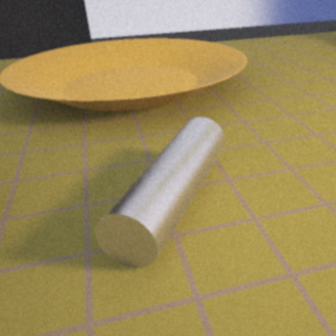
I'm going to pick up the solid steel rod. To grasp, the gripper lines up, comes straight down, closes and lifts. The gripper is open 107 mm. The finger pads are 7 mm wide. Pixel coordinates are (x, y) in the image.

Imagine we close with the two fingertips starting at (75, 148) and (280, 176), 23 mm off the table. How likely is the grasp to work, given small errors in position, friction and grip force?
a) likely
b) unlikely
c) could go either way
b
